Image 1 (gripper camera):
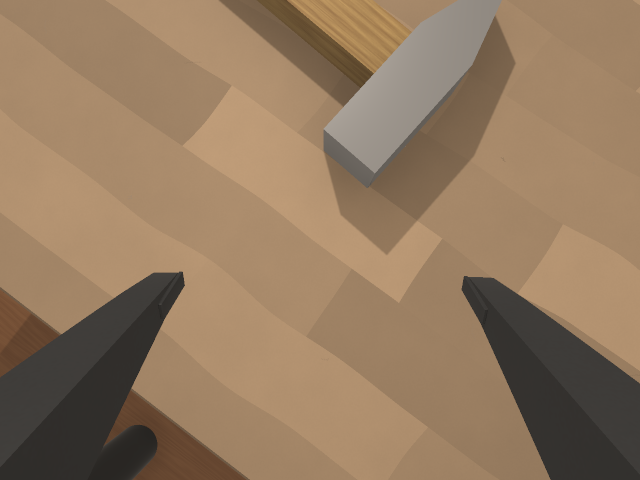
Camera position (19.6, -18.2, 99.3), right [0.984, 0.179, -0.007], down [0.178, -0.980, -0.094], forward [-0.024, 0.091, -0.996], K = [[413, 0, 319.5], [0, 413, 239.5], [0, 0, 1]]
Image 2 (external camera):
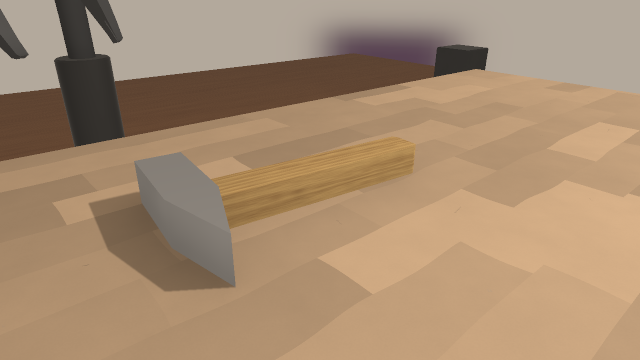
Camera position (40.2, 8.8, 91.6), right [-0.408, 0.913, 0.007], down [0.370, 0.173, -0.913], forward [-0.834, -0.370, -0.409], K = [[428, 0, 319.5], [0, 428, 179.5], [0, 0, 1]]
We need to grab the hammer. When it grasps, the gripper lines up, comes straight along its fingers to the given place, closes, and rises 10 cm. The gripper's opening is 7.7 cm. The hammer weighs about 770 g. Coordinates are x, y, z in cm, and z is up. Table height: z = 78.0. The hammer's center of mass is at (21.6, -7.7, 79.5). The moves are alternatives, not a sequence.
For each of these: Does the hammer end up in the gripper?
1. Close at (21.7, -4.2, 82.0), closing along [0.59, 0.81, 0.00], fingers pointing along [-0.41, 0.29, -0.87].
No.
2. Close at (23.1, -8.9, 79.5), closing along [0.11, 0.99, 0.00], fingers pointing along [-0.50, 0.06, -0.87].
No.
